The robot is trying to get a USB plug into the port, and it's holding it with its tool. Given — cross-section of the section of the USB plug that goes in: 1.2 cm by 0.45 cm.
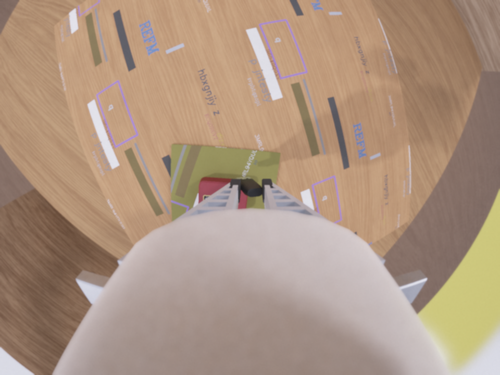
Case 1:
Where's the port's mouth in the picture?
[210, 198]
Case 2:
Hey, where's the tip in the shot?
[242, 179]
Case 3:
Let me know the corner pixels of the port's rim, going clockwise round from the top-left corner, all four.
[204, 195], [217, 196], [217, 201], [203, 200]
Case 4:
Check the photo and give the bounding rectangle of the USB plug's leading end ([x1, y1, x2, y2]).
[235, 176, 249, 182]
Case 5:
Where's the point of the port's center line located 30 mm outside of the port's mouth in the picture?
[208, 212]
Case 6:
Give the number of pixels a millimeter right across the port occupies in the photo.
1.0
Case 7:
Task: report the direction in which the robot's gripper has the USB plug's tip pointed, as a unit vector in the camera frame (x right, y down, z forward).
[-0.28, -0.28, 0.92]
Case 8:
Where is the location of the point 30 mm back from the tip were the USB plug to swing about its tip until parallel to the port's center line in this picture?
[246, 191]
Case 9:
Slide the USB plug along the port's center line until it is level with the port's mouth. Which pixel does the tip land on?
[241, 176]
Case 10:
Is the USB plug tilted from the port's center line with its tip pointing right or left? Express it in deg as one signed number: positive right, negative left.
-8
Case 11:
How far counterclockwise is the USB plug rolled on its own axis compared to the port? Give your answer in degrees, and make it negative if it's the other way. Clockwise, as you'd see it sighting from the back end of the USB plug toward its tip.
7
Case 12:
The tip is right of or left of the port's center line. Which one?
Right
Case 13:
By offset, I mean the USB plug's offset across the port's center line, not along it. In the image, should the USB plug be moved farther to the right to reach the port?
No
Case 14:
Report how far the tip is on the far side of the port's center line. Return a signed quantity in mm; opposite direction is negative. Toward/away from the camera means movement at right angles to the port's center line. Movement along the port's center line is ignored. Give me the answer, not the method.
-20.5
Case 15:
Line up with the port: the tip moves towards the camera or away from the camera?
Away
